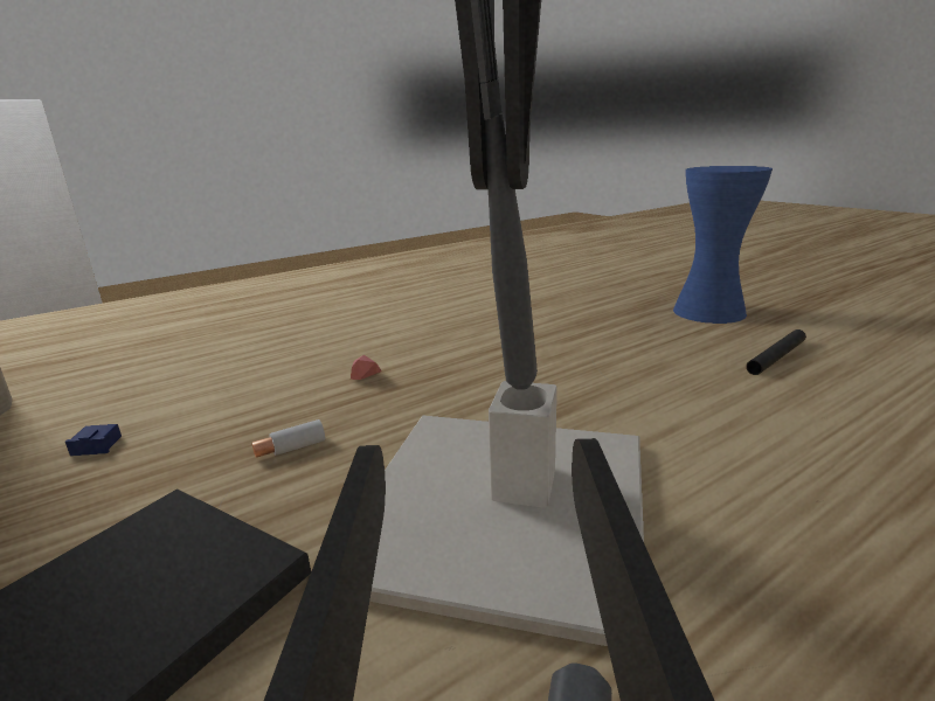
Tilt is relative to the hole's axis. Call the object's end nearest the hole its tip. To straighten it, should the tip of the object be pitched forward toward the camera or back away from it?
The tip should be pitched forward toward the camera.
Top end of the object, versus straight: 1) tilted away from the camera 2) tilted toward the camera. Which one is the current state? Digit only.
2
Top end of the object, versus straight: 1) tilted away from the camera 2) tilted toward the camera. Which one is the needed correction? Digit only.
1
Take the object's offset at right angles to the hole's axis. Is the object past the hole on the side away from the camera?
No
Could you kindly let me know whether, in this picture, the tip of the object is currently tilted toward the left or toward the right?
The tip is tilted toward the right.
